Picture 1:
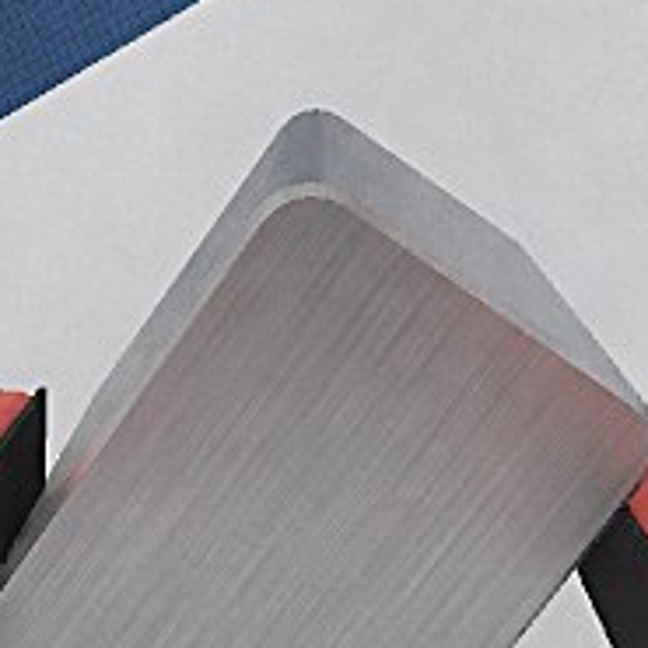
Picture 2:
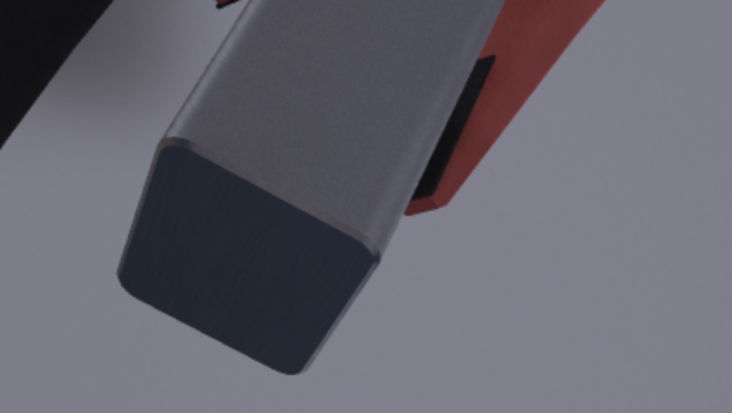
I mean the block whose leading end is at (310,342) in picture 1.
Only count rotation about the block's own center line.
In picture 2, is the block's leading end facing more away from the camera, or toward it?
toward
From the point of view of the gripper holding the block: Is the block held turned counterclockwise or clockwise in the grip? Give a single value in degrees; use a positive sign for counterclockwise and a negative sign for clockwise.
-31
